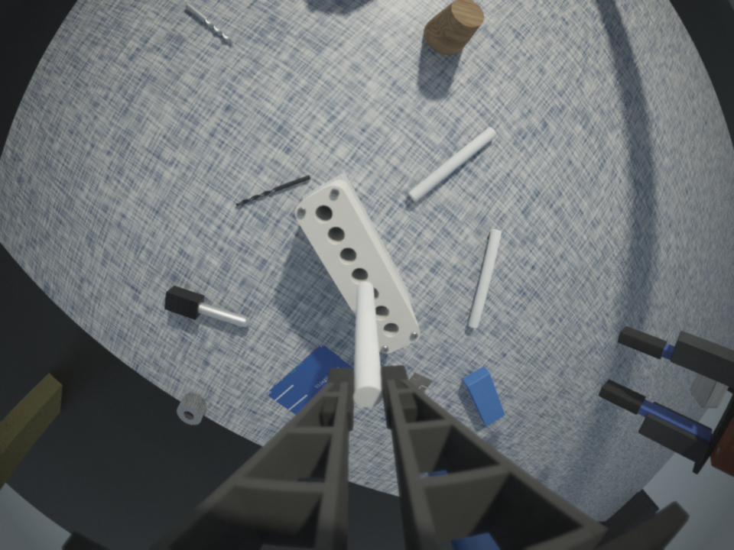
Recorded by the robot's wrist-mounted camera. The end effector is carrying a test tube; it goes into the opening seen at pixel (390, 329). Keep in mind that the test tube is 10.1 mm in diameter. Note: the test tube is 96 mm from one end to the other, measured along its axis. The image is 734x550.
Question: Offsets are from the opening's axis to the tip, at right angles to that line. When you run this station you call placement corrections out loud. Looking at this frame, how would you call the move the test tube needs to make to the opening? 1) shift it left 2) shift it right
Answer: 2
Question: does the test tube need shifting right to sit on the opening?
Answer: yes
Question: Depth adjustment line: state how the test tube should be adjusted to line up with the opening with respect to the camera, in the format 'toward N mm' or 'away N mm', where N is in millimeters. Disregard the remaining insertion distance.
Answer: away 41 mm
